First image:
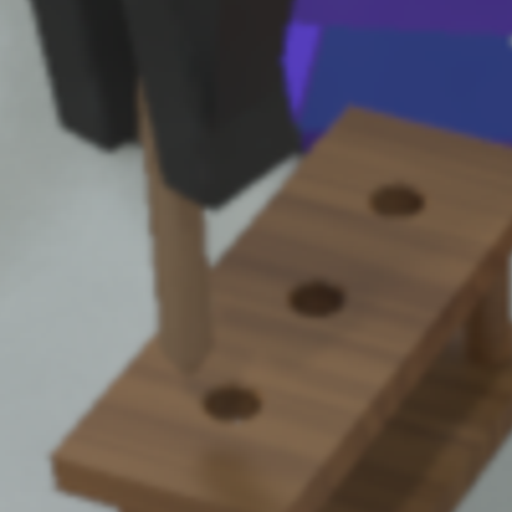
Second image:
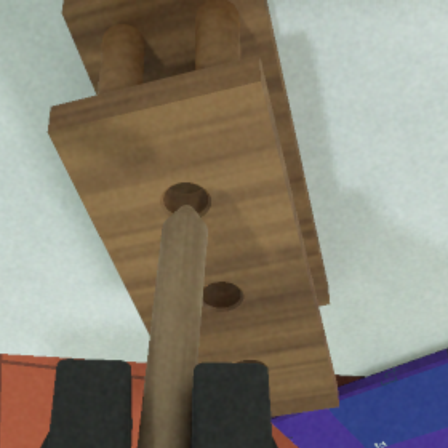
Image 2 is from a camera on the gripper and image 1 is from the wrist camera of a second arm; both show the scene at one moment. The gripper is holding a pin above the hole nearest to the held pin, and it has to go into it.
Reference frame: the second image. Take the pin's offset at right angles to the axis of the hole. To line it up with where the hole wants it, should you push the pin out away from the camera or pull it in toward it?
Push out

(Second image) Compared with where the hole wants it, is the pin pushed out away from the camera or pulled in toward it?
Pulled in

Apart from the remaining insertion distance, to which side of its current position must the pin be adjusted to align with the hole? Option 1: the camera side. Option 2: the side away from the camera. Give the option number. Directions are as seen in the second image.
2

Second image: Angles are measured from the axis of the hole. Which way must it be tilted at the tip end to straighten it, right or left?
left
